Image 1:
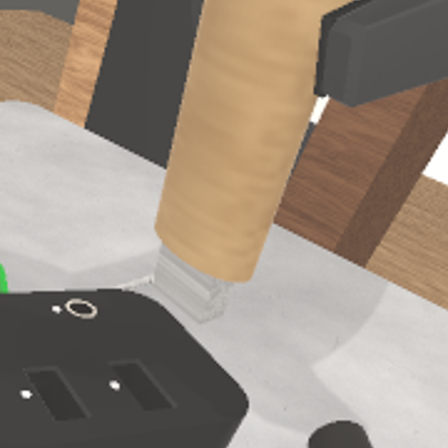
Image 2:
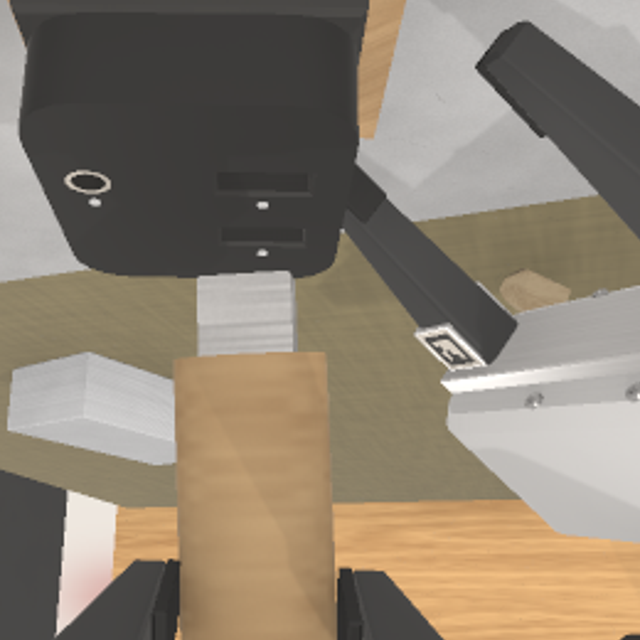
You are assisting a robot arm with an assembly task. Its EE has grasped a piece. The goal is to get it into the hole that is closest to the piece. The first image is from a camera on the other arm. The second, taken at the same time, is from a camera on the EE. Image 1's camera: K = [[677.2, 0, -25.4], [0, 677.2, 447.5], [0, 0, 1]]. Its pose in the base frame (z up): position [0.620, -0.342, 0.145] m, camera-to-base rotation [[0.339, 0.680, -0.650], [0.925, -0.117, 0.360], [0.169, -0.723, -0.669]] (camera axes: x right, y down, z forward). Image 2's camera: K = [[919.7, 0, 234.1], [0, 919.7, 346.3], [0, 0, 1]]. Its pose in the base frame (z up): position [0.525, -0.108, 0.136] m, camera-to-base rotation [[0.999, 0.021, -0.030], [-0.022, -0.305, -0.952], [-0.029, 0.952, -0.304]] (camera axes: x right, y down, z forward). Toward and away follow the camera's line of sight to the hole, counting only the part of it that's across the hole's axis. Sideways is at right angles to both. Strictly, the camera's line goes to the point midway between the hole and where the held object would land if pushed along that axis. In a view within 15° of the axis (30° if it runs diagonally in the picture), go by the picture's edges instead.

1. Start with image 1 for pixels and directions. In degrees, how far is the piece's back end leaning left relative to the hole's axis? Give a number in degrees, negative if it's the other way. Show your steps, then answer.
Tip at (186, 302)
50 mm back along its center line: (262, 36)
If it were straight, that would be at (304, 30)
The difference has a component of 35.6 px left
At about 6.58 px/mm, that's 35.6 / 6.58 = 5.4 mm
Its back end leans asin(5.4 / 50) = 6° that way, so its tip points right
Answer: 6
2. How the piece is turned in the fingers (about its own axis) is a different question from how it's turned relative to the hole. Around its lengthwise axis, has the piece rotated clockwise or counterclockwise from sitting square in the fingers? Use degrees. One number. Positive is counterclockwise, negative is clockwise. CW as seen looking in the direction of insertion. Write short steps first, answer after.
Across its tip, its midline runs from (163, 284) to (209, 321)
Square in the fingers, that would run from (168, 282) to (204, 323)
So it's rolled about 9° counterclockwise
Answer: 9
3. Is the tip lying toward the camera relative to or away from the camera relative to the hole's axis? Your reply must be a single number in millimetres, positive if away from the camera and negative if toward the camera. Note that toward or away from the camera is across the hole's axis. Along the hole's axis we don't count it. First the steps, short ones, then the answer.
Image 1: tip at (186, 302), hole at (141, 383)
Image 2: tip at (246, 276), hole at (263, 185)
Let g be the gap along the axis, d the offset away from image 1's camera, and s the offset to the right in image 1
s ≈ 1.8 mm
In image 1 it looks 18.8 mm out along the axis: 0.84 g + 0.54 d = 18.8
In image 2 it looks 14.6 mm out along the axis: 0.89 g - 0.32 d - 0.34 s = 14.6
Solving: g = 19.0 mm, d = 5.3 mm
Answer: 5.3
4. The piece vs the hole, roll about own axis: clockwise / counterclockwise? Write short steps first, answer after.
Across its tip, its midline runs from (163, 284) to (209, 321)
Matched to the hole, that would run from (168, 282) to (204, 323)
So it's rolled about 9° counterclockwise
Answer: counterclockwise
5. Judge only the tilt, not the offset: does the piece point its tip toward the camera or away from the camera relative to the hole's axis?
away
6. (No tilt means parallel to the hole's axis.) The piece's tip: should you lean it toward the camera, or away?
toward
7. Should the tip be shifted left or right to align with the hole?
left
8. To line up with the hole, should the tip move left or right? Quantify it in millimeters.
left, 1.8 mm
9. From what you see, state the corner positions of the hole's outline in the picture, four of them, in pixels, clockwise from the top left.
(110, 362), (137, 360), (174, 405), (146, 408)
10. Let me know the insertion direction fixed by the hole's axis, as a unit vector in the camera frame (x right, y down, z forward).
[-0.17, 0.72, 0.67]
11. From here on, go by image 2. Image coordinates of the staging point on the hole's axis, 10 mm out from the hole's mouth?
(262, 238)
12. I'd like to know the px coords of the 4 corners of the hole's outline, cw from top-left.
(215, 174), (311, 175), (309, 195), (217, 194)
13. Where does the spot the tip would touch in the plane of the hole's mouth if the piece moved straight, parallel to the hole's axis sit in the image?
(249, 171)
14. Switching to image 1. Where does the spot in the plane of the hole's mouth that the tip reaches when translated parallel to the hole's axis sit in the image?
(154, 375)
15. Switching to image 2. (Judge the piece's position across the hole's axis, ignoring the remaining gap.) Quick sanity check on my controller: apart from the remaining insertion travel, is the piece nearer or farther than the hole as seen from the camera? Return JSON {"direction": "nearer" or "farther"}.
{"direction": "nearer"}
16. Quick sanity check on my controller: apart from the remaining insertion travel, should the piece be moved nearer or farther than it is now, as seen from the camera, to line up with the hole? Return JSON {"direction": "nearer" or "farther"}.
{"direction": "farther"}
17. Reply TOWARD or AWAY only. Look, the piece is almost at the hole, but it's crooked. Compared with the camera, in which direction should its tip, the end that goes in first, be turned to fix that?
AWAY
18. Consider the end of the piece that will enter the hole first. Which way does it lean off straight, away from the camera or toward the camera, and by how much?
Toward the camera, 12°
